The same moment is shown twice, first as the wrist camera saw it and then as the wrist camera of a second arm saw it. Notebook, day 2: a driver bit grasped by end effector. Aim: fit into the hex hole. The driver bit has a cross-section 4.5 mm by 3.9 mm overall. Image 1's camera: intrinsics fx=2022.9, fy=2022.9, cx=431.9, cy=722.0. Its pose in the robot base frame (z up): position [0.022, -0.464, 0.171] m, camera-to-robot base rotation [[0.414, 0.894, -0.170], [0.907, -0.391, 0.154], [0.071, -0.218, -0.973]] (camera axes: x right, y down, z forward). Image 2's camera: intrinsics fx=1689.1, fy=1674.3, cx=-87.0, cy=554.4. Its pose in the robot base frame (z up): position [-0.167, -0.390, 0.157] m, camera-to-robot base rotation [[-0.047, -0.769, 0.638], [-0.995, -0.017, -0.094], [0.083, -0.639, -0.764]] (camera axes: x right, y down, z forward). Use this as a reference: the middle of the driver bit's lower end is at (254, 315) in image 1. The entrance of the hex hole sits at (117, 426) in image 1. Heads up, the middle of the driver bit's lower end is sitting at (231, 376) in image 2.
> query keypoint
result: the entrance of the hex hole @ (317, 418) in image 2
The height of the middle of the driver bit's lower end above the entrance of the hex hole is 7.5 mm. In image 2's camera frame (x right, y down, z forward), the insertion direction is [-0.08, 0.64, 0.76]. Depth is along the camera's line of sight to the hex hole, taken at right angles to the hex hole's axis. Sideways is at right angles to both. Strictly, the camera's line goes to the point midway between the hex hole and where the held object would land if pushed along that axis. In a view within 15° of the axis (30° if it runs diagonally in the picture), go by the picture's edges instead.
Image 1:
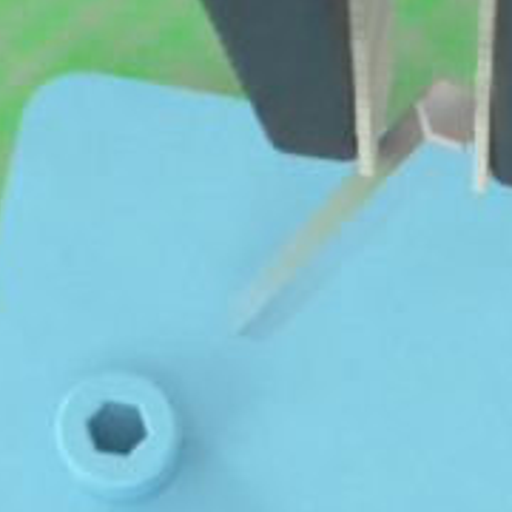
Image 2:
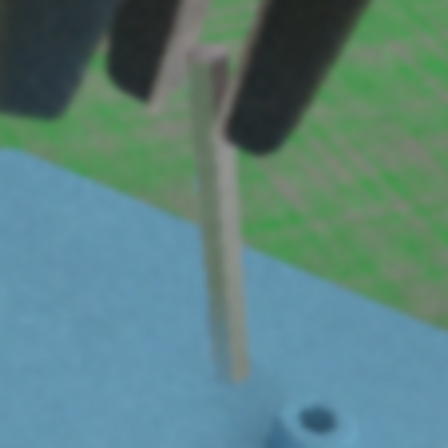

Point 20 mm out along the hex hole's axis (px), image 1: (93, 318)
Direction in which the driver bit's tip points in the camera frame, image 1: [-0.38, 0.12, 0.92]
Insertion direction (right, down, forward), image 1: [-0.07, 0.22, 0.97]
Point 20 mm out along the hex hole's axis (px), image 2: (368, 285)
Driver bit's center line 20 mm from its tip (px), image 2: (219, 214)
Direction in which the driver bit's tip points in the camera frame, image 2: [0.18, 0.77, 0.62]
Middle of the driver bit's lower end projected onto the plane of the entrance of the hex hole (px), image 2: (216, 423)
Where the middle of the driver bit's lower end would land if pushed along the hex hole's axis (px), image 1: (255, 355)
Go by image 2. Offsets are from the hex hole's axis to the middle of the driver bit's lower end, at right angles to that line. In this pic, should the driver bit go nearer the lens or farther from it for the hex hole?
Farther
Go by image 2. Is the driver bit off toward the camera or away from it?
toward
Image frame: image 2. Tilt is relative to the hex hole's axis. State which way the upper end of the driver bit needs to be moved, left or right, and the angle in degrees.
Right, 18 degrees
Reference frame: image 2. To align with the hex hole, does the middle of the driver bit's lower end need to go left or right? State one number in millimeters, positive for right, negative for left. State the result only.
10
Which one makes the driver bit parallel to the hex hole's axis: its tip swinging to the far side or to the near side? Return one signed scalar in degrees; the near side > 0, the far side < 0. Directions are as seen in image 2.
-5
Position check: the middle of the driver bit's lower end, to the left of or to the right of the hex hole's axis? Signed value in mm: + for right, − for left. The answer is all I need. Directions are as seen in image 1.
11
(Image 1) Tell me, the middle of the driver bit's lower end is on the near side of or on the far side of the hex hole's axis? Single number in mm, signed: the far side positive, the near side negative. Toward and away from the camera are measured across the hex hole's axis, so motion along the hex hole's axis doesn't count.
5
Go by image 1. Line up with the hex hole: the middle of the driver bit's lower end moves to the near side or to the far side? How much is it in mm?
5 mm to the near side
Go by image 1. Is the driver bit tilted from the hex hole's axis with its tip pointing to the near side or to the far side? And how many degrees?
8° to the far side
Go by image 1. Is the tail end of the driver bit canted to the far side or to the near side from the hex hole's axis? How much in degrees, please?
8° to the near side
